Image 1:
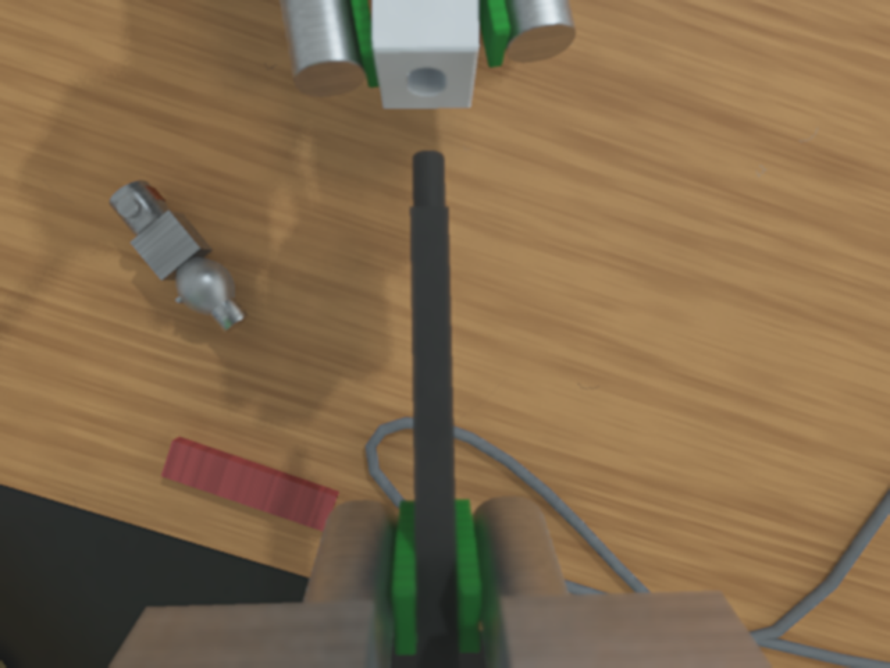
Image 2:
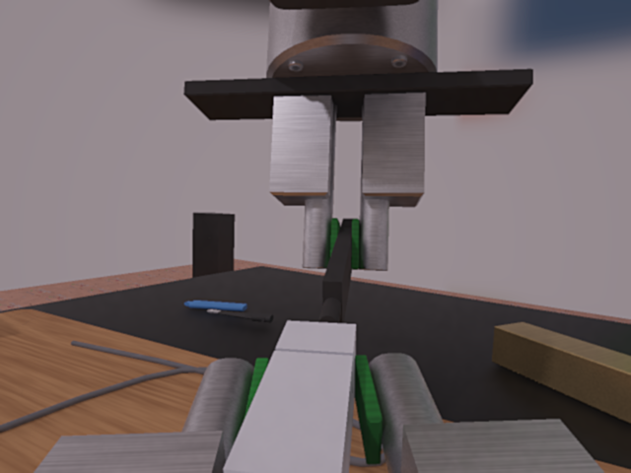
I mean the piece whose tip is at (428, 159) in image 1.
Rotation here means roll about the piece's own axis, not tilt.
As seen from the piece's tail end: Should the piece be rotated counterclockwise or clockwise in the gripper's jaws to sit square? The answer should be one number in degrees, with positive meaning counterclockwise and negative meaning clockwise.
0
